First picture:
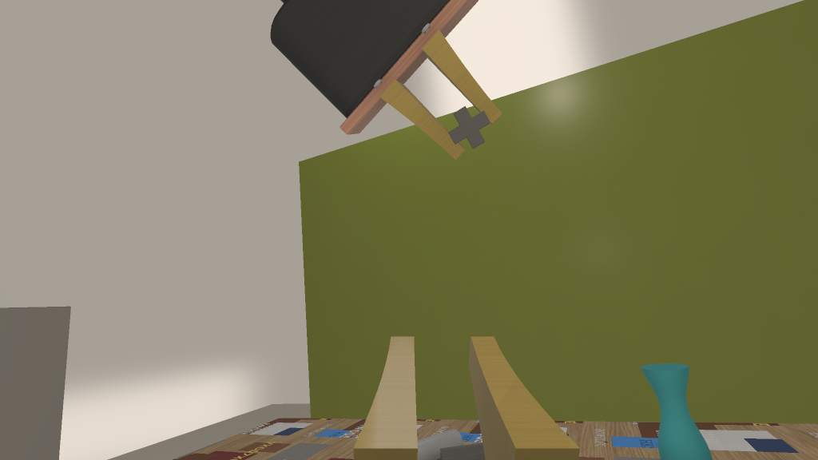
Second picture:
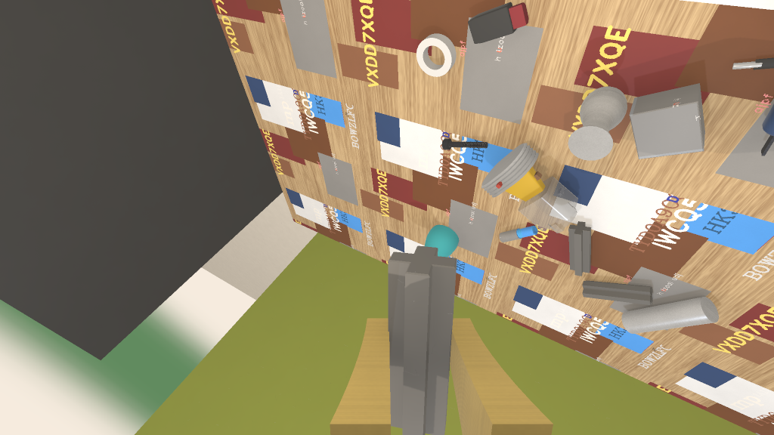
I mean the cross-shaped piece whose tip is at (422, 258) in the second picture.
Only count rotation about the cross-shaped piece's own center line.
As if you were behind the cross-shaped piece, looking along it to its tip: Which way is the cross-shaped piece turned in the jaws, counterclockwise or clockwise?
counterclockwise
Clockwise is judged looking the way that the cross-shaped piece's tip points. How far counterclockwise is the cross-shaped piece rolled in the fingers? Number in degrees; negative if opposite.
14
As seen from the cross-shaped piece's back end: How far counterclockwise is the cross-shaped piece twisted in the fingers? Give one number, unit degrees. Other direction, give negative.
14
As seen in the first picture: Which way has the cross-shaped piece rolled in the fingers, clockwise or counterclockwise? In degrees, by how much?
14 deg clockwise
